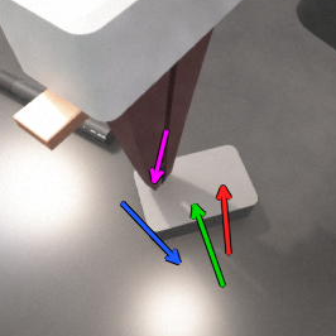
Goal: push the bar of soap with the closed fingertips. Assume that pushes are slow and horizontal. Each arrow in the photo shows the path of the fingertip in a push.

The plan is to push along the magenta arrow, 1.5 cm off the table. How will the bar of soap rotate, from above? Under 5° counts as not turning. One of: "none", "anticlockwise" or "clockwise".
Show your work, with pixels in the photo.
The push goes from [166, 131] to [154, 180].
In the photo, it goes mostly down.
The center of mass is at [193, 192].
The push's line passes left of the center of mass.
Pushing down, left of the center of mass, turns it counterclockwise.
Answer: anticlockwise
